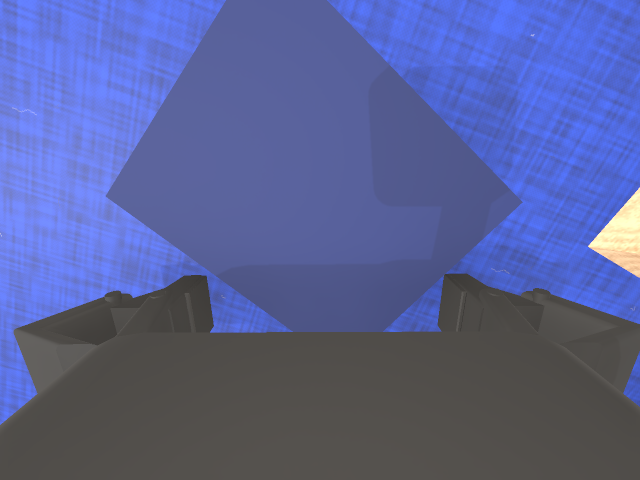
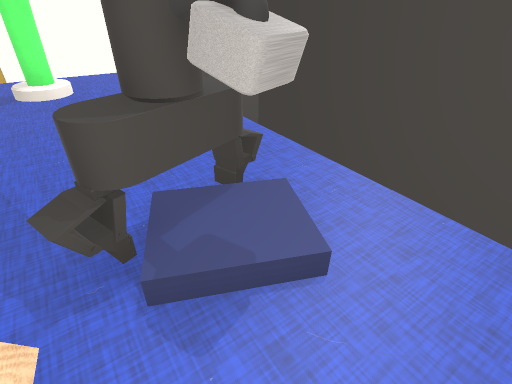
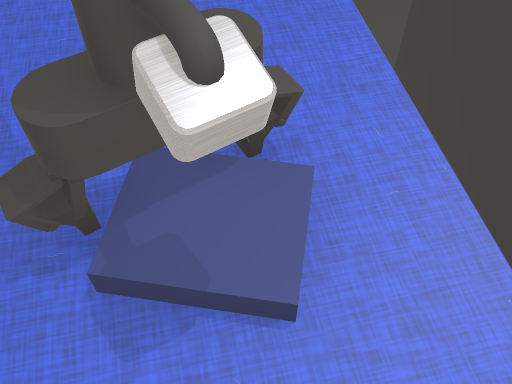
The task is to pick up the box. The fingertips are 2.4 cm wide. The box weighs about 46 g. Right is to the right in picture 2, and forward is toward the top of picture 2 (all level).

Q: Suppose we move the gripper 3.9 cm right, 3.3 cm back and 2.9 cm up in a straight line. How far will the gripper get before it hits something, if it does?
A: About 1.5 cm
